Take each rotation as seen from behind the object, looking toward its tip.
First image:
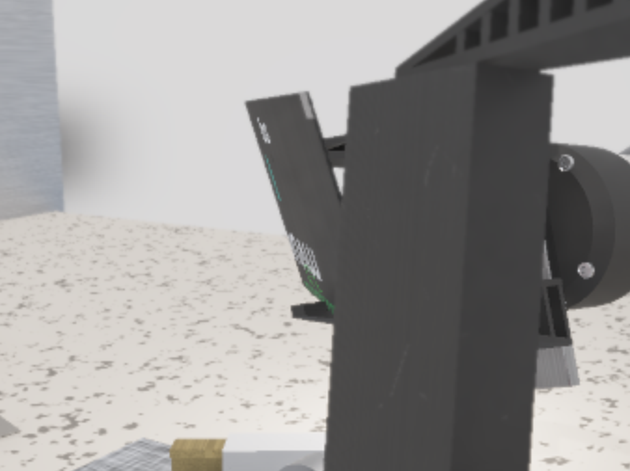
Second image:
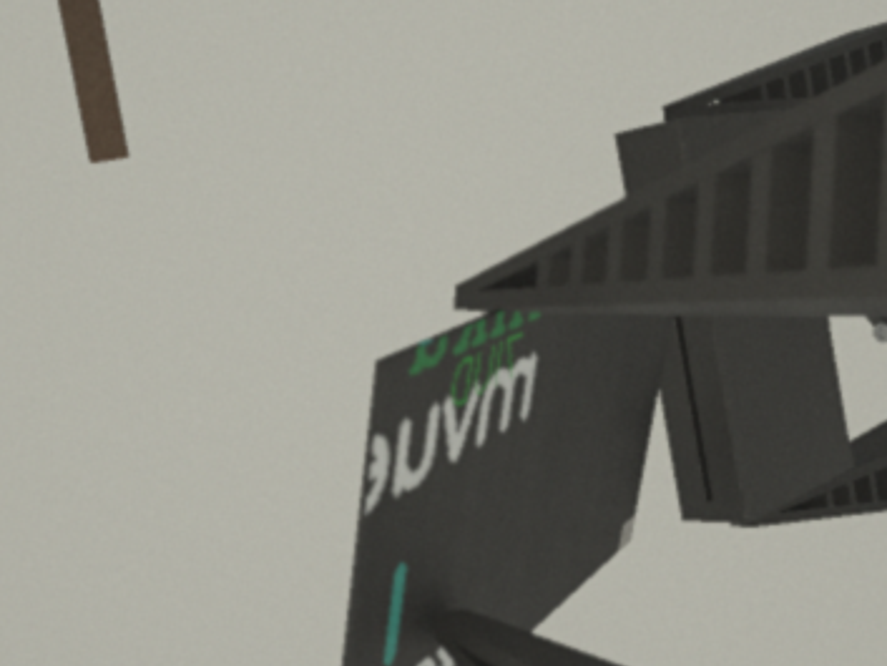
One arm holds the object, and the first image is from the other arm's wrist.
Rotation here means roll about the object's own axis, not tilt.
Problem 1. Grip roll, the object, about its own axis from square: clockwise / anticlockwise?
clockwise
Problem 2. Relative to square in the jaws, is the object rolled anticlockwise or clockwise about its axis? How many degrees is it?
clockwise, 13°
